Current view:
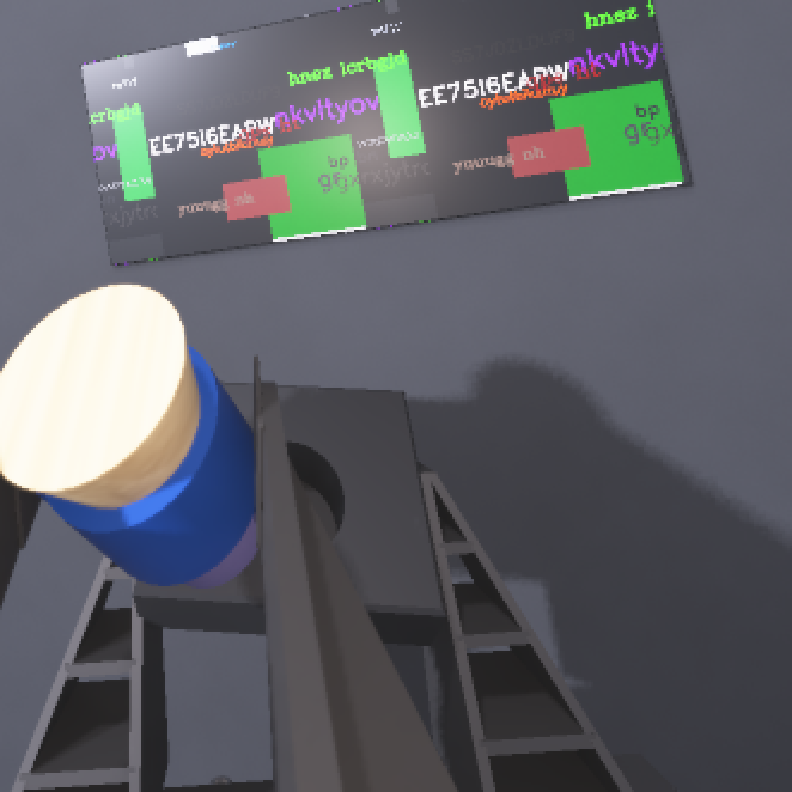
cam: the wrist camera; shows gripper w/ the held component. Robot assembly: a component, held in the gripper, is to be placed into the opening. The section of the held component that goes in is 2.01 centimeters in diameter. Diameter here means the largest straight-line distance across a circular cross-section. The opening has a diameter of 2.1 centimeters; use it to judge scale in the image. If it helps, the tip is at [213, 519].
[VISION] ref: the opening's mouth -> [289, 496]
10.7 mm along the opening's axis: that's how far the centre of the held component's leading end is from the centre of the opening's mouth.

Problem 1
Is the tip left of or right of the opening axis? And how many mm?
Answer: 13.5 mm left
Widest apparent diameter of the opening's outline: 120 px
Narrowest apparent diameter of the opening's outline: 107 px
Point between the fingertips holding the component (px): [151, 411]
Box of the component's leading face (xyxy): [161, 461, 265, 586]
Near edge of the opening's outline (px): [289, 558]
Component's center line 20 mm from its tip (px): [166, 466]
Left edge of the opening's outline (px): [234, 491]
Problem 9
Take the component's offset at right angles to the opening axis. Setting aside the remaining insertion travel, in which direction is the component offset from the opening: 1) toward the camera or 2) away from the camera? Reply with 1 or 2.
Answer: 1
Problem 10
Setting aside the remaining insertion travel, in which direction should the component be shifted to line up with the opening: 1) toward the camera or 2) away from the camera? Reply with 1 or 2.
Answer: 2
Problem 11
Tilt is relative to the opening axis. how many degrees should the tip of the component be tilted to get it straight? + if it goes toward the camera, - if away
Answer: +3°
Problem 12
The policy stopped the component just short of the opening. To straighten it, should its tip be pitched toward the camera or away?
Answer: Its tip should be pitched toward the camera.
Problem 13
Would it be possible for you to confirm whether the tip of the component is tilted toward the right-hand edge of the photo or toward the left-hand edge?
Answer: It is tilted toward the right-hand edge.
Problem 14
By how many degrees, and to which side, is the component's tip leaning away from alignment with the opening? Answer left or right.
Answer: 20 degrees, right
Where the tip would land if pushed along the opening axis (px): [213, 546]
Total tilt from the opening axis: 20°
